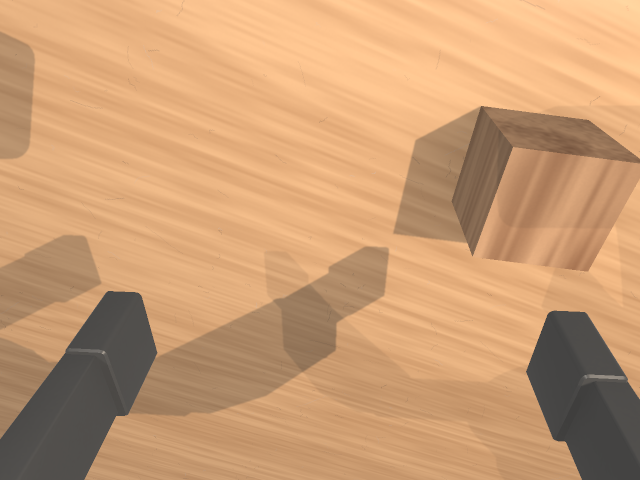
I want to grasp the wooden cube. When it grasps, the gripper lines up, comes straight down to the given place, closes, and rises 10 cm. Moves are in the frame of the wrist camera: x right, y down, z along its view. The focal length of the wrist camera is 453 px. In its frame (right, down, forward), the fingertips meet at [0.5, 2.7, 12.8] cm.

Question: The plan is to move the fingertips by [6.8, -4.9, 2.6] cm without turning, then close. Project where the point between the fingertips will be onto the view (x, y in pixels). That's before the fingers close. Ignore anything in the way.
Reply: [535, 173]

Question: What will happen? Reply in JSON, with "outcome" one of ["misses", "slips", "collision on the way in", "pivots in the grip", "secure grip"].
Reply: {"outcome": "secure grip"}
